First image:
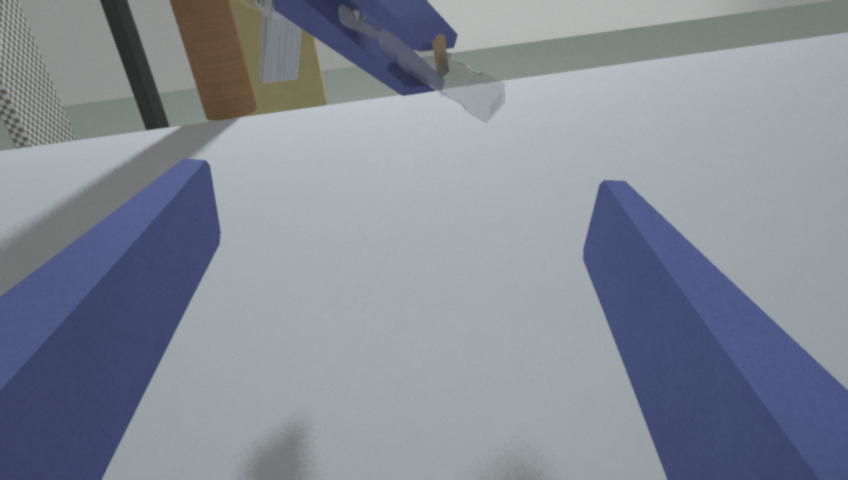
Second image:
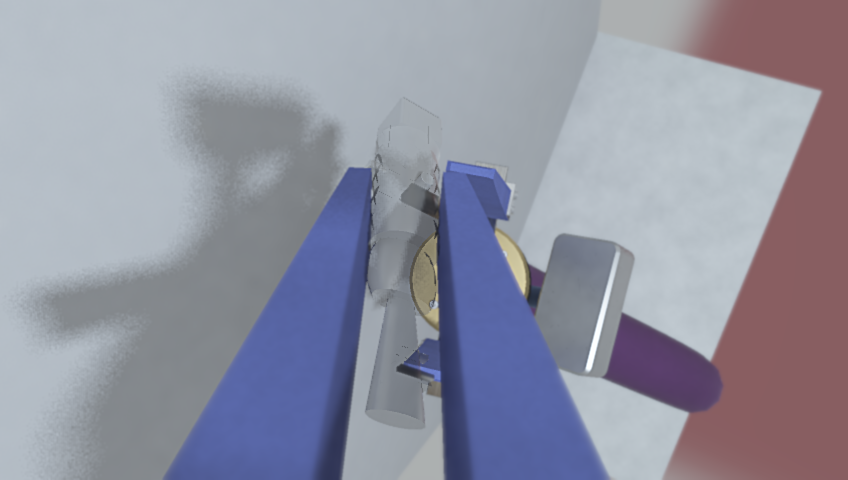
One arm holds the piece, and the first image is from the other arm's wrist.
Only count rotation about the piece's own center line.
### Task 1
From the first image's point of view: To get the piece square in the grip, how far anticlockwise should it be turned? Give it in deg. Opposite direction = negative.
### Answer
-31.2
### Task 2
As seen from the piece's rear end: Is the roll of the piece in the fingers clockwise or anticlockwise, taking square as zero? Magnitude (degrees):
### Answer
31.2 deg clockwise
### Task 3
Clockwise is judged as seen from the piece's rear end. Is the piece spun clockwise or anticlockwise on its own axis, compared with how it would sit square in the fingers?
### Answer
Clockwise
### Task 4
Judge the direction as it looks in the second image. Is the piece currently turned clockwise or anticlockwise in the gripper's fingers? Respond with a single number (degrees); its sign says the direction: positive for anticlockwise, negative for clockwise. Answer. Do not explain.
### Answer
-31.2
